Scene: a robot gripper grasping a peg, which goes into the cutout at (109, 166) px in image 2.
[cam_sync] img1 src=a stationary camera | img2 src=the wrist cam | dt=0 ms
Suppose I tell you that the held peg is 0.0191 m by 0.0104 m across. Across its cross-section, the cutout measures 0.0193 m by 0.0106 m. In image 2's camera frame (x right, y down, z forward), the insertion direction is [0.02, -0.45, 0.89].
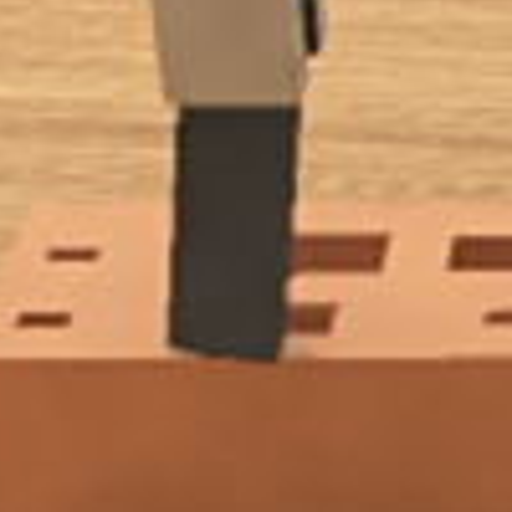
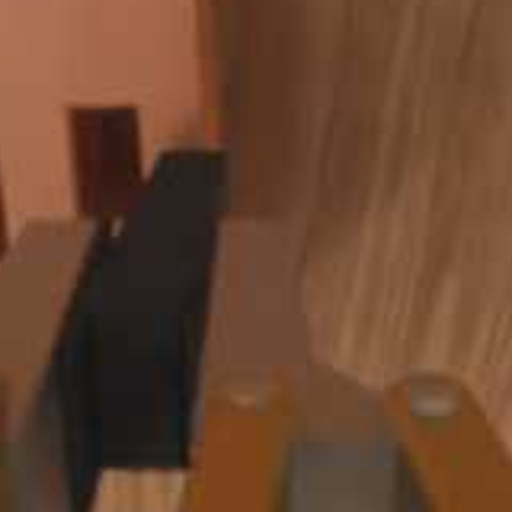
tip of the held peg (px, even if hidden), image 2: [196, 207]
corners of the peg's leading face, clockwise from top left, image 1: [182, 329], [278, 343], [271, 364], [173, 350]
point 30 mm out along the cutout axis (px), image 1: [260, 161]
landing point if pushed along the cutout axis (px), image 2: [196, 203]
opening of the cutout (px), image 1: [277, 318]

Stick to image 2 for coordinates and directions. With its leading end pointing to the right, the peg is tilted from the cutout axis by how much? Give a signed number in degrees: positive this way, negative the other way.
3

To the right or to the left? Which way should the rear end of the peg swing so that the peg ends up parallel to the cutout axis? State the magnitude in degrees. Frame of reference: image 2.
3° right
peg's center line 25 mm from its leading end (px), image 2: [182, 250]
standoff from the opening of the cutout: 1 mm
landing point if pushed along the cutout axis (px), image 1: [227, 354]
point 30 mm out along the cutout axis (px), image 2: [80, 244]

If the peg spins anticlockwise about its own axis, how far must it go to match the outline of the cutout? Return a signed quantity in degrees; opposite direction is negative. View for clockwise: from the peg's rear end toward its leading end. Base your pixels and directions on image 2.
1
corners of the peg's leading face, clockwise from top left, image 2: [169, 155], [220, 155], [222, 257], [172, 257]
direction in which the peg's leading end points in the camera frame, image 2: [0.03, -0.30, 0.95]

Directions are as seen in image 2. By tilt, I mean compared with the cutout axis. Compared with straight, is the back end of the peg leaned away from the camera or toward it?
Toward the camera

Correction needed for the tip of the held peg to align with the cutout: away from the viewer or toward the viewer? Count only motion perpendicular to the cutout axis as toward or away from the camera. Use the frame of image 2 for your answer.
toward
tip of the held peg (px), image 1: [226, 347]
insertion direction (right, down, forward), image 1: [0.01, 0.84, 0.54]

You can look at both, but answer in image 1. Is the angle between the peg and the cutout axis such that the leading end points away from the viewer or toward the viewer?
away

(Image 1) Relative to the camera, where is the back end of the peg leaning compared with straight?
Toward the camera

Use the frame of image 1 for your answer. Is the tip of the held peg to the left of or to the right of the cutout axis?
left
